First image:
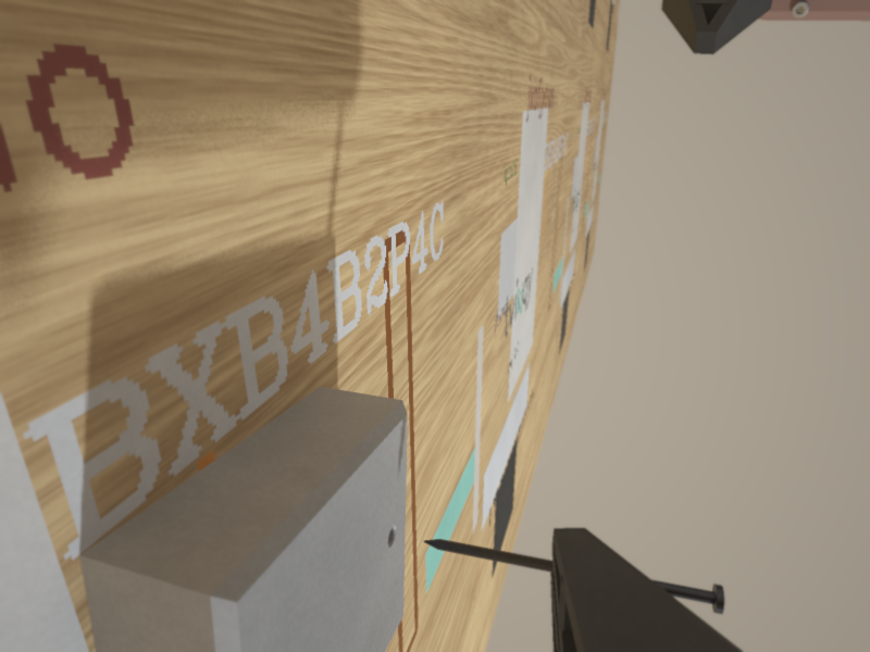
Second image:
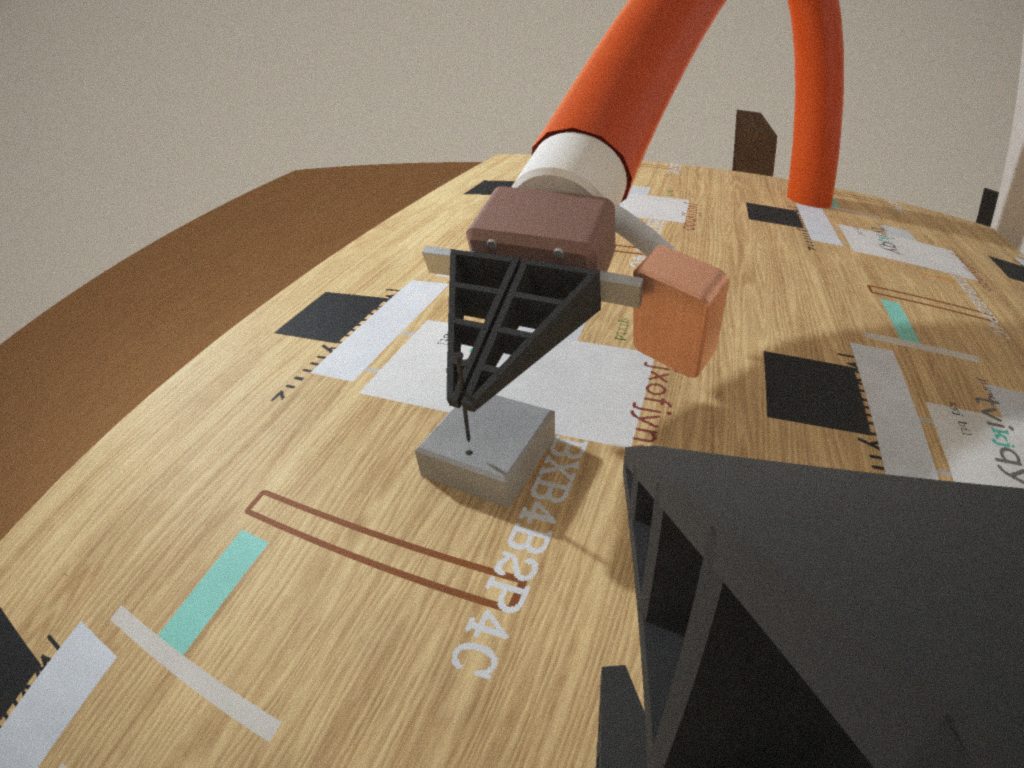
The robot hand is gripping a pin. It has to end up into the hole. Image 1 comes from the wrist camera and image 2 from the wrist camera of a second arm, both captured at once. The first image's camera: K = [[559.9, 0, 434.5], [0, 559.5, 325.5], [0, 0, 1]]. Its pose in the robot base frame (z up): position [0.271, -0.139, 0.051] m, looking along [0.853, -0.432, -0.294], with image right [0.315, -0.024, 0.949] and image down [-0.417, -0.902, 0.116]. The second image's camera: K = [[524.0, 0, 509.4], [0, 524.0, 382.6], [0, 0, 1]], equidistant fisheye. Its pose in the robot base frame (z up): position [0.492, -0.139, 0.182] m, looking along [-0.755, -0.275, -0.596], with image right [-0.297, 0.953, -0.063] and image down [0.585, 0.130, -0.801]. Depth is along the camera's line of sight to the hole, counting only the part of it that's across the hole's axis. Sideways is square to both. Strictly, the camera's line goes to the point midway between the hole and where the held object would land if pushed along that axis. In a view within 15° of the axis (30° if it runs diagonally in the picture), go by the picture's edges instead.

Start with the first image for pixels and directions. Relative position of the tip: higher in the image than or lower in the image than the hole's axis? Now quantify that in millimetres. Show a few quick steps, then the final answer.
Tip at [423, 541], hole at [392, 536]
Gap along the axis ≈ 6.1 mm
Pushed straight in, it lands at [392, 533]
Its miss has a component of 2.5 px toward the top of the picture
Scale that way ≈ 5.93 px/mm
Offset = 2.5 / 5.93 = 0.4 mm
Final answer: higher, 0.4 mm
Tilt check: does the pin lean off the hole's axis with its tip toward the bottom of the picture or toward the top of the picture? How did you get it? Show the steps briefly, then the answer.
Tip at [423, 541]
30 mm back along its center line: [599, 575]
If it were straight, that would be at [599, 583]
The difference has a component of 8.1 px toward the top of the picture
At about 6.66 px/mm, that's 8.1 / 6.66 = 1.2 mm
Its back end leans asin(1.2 / 30) = 2° that way, so its tip points toward the bottom of the picture
Final answer: down
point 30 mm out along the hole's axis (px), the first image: [560, 577]
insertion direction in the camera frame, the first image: [-0.95, -0.12, 0.29]
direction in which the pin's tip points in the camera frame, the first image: [-0.95, -0.08, 0.29]
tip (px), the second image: [469, 442]
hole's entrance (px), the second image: [469, 452]
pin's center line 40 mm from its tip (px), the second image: [460, 370]
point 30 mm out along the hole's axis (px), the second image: [461, 400]
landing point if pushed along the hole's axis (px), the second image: [470, 452]
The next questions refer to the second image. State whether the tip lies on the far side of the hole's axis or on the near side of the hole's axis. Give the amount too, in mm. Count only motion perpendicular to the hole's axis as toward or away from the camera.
near side, 0.3 mm
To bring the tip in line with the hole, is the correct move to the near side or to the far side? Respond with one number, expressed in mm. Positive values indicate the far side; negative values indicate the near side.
0.3
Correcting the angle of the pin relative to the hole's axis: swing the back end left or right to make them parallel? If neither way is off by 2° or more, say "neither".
neither
